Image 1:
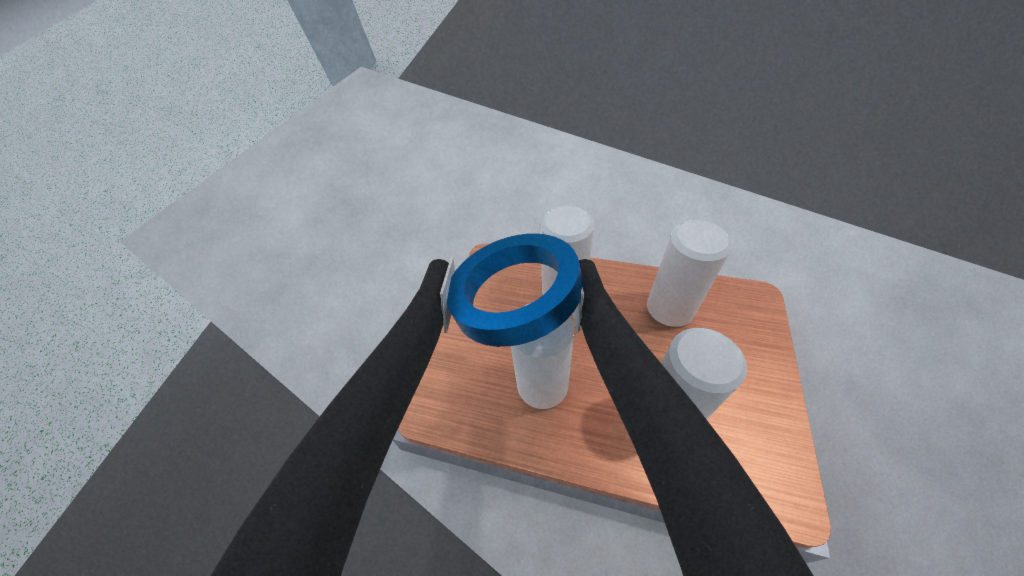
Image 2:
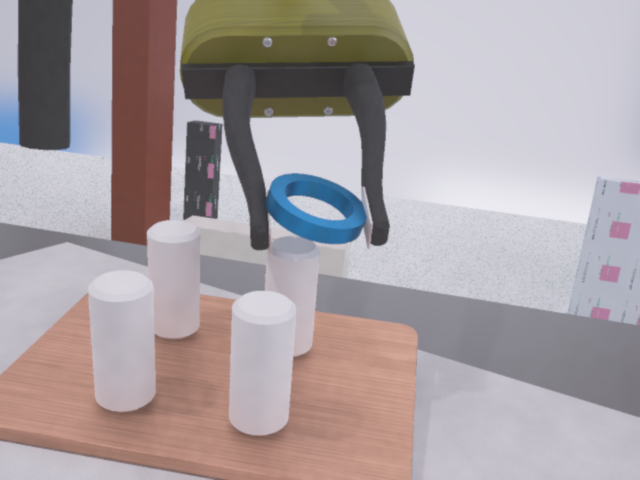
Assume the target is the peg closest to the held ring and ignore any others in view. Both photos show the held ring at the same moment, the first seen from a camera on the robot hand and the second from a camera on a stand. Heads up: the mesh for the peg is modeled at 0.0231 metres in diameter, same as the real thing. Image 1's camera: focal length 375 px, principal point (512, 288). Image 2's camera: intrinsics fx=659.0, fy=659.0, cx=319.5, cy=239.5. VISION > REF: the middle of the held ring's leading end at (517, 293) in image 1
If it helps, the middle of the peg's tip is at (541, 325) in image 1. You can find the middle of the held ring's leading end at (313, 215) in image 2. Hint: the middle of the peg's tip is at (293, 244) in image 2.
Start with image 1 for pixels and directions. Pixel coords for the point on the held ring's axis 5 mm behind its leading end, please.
(512, 282)

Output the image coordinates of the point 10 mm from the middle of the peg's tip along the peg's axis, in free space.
(540, 308)

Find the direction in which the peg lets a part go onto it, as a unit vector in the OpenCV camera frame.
[0.07, 0.61, 0.79]

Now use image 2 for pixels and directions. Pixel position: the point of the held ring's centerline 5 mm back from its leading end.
(317, 205)

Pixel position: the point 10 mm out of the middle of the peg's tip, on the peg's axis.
(295, 223)

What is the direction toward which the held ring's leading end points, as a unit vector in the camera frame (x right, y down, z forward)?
[-0.30, 0.81, 0.50]

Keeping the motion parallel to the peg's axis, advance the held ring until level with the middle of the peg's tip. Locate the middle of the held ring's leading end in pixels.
(311, 247)

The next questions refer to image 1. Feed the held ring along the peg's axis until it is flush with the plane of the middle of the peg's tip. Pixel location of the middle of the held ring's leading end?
(519, 319)

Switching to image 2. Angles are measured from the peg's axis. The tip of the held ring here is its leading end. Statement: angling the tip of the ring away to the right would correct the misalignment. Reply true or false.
true

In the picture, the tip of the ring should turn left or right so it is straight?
right

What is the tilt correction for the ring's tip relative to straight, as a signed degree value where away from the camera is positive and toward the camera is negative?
-8°

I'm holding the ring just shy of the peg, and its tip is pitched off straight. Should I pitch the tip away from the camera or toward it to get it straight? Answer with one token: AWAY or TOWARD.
TOWARD

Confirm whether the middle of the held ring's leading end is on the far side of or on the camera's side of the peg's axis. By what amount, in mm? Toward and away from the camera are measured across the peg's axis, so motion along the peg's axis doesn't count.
Camera's side, 2 mm

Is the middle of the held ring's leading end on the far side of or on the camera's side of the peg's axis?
Camera's side

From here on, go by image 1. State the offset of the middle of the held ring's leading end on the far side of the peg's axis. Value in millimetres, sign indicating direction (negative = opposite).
3

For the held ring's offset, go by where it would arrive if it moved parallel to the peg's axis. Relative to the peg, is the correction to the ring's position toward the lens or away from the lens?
Toward the lens
